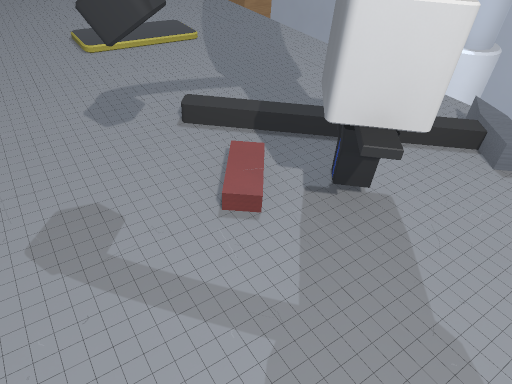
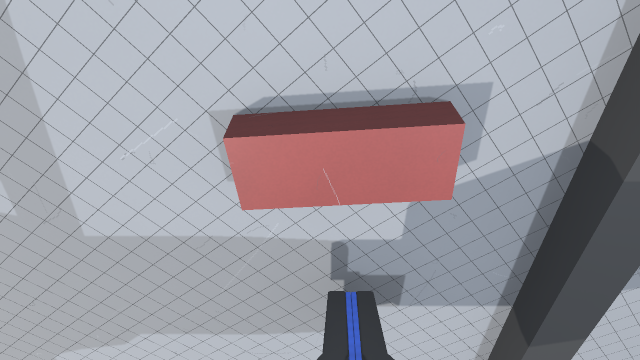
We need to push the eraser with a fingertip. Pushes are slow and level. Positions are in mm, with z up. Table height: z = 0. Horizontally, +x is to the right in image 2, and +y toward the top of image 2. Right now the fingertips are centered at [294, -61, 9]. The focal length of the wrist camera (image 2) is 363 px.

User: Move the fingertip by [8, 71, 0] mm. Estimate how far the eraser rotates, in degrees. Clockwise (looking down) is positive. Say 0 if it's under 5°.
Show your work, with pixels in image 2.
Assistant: The push goes from [349, 310] to [392, 152].
In image 2, it goes mostly up.
The center of mass is at [342, 157]. Projected to the push's height, it's at [343, 162].
The push's line passes right of the center of mass.
Pushing up, right of the center of mass, turns it counterclockwise.
Answer: -36

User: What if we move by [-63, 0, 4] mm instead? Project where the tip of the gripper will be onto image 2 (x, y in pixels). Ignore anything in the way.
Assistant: [183, 318]

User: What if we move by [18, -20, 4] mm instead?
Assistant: [391, 347]
